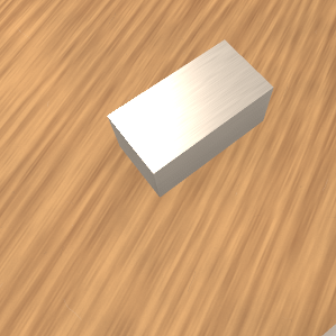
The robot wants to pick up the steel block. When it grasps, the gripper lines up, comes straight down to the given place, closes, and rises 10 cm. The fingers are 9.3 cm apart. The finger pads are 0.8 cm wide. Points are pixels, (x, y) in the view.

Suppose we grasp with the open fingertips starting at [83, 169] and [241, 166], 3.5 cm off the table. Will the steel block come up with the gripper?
No.
